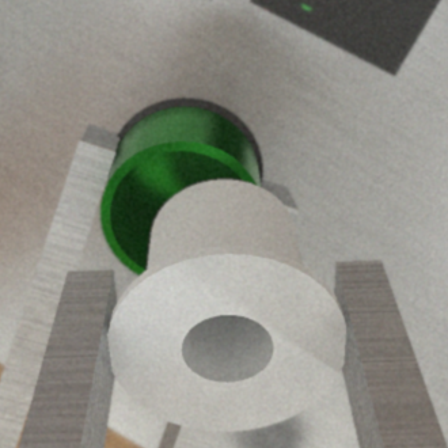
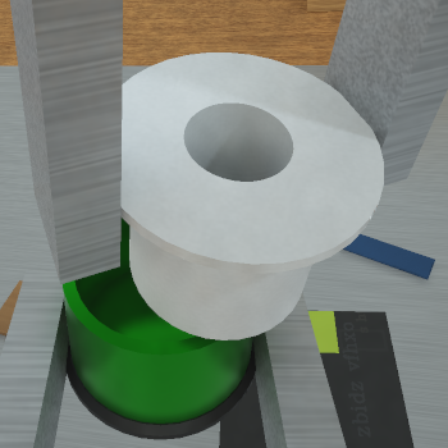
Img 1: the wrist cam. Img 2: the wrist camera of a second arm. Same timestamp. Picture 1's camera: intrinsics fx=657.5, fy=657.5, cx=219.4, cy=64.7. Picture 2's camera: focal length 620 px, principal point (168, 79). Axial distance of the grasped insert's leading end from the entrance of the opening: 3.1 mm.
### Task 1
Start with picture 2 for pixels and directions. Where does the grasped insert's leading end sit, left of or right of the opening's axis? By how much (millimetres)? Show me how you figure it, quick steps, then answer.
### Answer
Leading end at (217, 255), opening at (161, 263)
Gap along the axis ≈ 3.1 mm
Pushed straight in, it lands at (216, 266)
Its miss has a component of 54.9 px right
Scale that way ≈ 5.55 px/mm
Offset = 54.9 / 5.55 = 9.9 mm
Answer: Right, 9.9 mm

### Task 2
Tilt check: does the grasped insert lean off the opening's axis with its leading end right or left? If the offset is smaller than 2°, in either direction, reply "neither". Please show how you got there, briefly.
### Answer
Leading end at (217, 255)
20 mm back along its center line: (230, 180)
If it were straight, that would be at (224, 170)
The difference has a component of 6.7 px right
At about 6.34 px/mm, that's 6.7 / 6.34 = 1.1 mm
Its back end leans asin(1.1 / 20) = 3° that way, so its leading end points left
Answer: Left

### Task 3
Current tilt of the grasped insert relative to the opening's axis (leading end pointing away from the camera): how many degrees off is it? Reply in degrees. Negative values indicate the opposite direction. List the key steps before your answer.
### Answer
Leading end at (217, 255)
20 mm back along its center line: (230, 180)
If it were straight, that would be at (224, 170)
The difference has a component of 9.5 px towards the camera
At about 4.28 px/mm, that's 9.5 / 4.28 = 2.2 mm
Its back end leans asin(2.2 / 20) = 6° that way, so its leading end points away from the camera
Answer: 6
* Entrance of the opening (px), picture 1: (182, 217)
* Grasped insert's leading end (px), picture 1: (223, 240)
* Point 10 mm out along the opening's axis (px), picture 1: (180, 242)
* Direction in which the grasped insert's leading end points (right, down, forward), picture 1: [-0.02, -0.41, 0.91]
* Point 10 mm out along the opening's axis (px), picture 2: (161, 224)
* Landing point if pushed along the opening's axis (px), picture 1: (223, 232)
